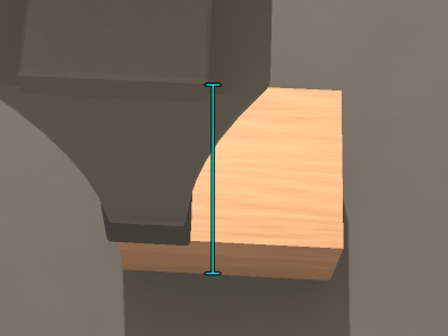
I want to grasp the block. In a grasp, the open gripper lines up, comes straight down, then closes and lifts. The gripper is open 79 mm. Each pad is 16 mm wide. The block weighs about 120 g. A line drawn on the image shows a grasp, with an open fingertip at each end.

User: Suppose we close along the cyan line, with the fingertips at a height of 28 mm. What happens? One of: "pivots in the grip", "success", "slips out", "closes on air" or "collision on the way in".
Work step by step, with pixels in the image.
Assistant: Open fingertips: (212, 273) and (212, 84)
Way in: clear.
The fingers overlap it by 10 mm from their tips.
Width at the pads: 64 mm
Once gripped, the pads press on it head-on.
Weight: about 120 g
Center of mass: (230, 181), 7 mm horizontally from the middle of where it's gripped
The pads can hold that.
Answer: success
